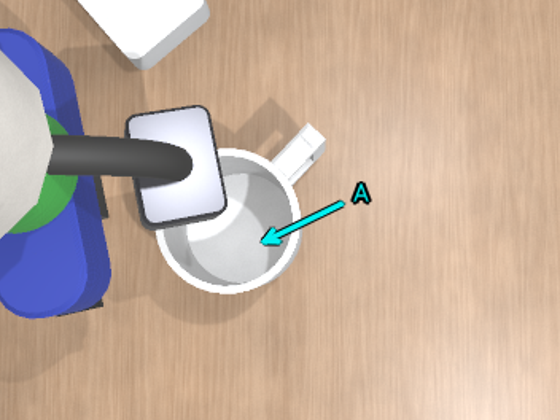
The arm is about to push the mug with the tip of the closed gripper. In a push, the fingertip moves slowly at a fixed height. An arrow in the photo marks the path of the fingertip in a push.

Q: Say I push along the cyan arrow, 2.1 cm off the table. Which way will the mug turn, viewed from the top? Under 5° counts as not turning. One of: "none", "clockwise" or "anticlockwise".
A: clockwise
